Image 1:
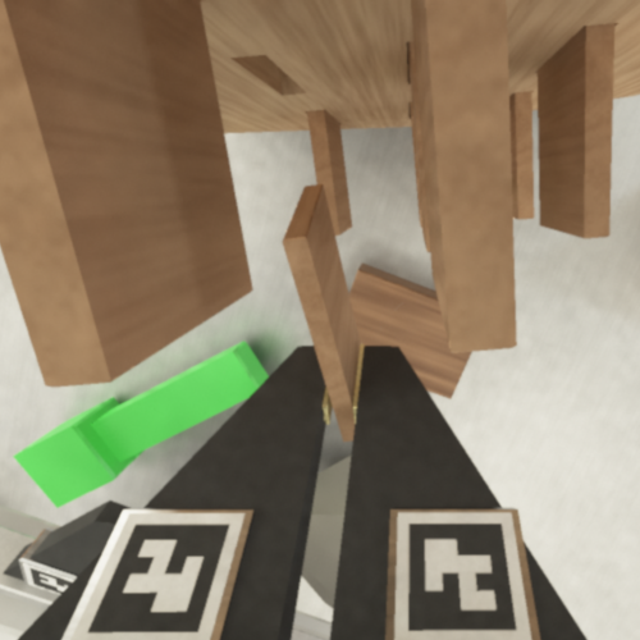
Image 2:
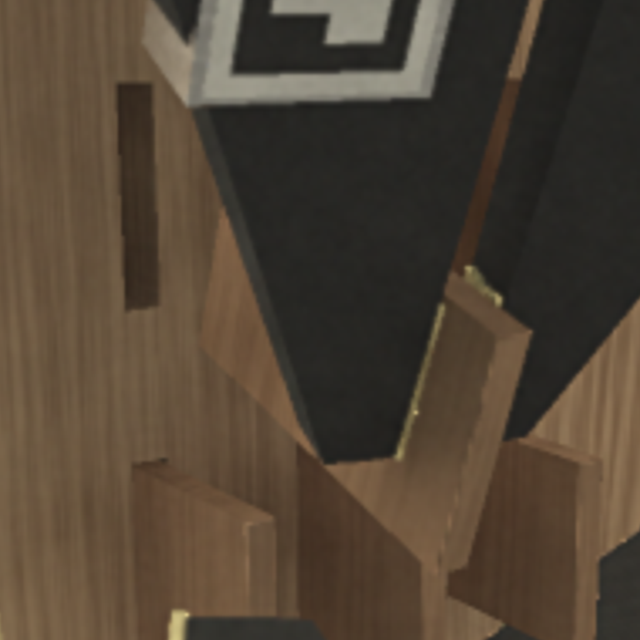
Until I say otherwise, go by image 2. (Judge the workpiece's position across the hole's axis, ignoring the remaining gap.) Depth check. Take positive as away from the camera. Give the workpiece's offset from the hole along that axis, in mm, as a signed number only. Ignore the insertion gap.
+1
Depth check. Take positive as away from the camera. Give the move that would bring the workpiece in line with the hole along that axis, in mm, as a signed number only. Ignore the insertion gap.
-1
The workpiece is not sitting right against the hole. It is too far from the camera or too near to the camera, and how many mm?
Too far from the camera, by 1 mm.
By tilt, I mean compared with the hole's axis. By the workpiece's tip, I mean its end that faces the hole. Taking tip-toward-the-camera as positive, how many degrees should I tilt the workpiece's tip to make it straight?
-7 degrees
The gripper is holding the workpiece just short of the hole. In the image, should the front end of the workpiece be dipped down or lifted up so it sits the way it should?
down
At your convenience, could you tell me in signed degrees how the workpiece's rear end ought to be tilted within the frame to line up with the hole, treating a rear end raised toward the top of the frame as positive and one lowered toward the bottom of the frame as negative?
+18°
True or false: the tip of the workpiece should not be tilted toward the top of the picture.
True
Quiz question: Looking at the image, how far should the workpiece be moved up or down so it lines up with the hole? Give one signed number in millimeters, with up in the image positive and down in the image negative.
+2 mm
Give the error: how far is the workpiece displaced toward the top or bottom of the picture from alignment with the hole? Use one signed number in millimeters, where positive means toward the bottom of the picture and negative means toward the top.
+2 mm
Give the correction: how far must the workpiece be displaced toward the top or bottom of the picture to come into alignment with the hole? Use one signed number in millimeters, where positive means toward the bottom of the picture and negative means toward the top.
-2 mm
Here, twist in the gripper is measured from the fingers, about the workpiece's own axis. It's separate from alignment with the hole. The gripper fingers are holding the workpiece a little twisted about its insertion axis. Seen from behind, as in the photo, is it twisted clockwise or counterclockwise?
Clockwise
